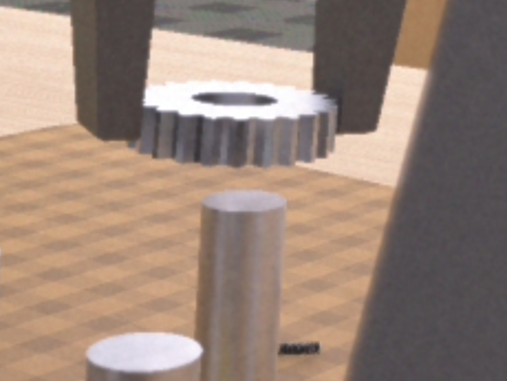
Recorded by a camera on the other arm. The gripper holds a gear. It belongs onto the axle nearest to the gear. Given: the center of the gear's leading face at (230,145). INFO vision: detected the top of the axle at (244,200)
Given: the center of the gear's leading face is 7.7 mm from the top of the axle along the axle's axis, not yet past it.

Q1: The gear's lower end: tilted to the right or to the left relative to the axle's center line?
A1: left
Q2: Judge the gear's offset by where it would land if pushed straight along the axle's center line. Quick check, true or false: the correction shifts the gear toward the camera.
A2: True
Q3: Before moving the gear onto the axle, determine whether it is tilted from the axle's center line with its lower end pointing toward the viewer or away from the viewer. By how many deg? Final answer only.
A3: toward, 1°
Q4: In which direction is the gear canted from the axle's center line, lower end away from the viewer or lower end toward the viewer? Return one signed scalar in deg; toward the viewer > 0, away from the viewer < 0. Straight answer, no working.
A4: 1
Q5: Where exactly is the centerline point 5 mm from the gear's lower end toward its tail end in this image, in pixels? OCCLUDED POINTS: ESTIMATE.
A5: (233,114)
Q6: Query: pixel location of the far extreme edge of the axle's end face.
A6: (244,189)
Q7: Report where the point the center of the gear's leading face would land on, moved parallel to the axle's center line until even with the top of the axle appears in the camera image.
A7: (228,192)
